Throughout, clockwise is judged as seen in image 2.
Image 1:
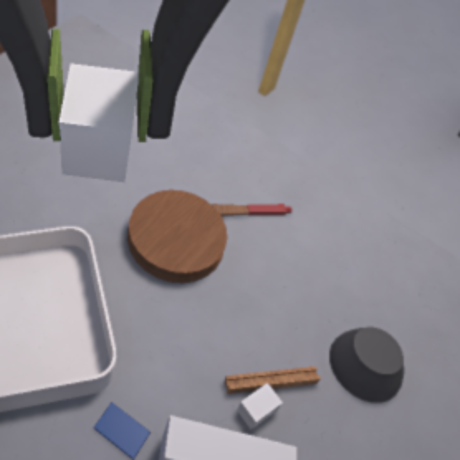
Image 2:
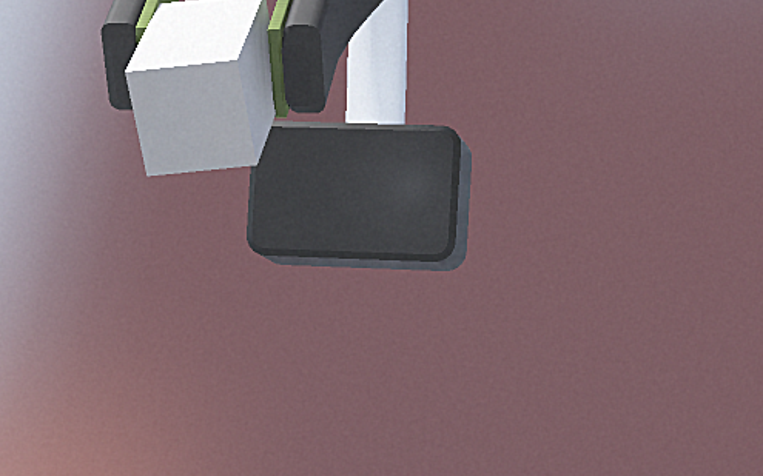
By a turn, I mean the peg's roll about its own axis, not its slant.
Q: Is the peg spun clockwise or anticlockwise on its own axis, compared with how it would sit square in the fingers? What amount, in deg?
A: 7° anticlockwise
